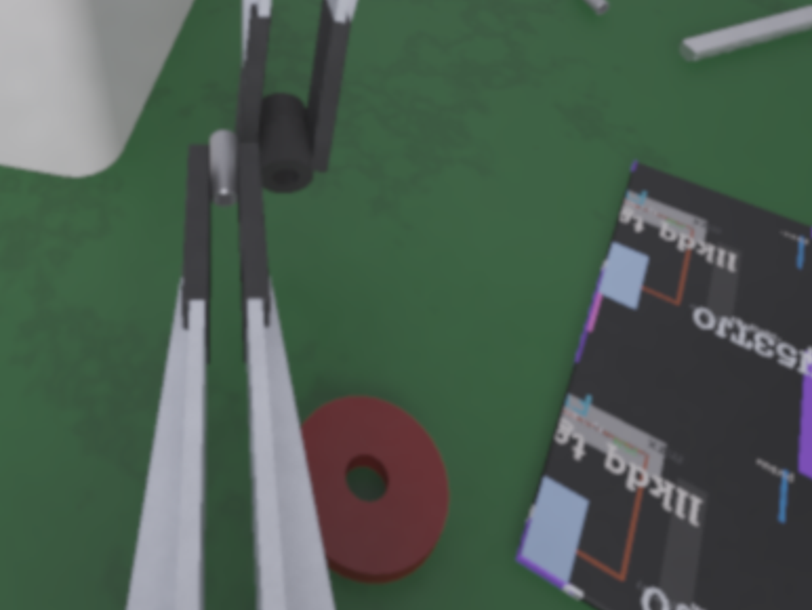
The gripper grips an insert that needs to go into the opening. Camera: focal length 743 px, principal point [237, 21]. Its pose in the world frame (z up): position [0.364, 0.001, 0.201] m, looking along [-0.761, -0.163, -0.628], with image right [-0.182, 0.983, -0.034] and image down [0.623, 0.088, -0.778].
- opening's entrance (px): [285, 177]
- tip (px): [223, 138]
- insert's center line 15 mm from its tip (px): [224, 191]
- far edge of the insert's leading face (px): [224, 146]
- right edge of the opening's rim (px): [299, 176]
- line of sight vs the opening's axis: 54 degrees
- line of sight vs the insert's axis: 51 degrees
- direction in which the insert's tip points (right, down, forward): [-0.03, -0.67, 0.74]
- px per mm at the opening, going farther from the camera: 2.4
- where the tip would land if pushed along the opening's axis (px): [223, 138]

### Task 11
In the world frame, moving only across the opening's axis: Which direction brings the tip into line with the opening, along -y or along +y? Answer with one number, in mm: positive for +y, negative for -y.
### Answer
+14

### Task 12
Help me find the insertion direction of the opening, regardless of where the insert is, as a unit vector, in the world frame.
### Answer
[-0.98, -0.20, 0.06]

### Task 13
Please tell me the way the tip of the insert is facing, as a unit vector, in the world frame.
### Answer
[-0.98, -0.20, 0.06]

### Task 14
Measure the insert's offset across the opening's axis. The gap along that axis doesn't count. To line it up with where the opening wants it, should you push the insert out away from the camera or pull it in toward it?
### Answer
Push out

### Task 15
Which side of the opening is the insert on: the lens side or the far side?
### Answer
the lens side

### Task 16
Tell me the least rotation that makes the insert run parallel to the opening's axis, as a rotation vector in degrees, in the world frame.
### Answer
[0, 0, 0]

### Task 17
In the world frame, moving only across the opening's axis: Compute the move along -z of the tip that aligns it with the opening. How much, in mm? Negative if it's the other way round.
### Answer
+17

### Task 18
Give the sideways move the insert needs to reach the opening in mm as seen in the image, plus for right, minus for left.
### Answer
+15 mm

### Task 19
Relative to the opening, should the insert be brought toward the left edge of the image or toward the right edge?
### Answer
It should be brought toward the right edge.

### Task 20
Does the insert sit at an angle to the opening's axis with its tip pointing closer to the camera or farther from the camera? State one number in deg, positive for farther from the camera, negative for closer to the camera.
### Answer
0
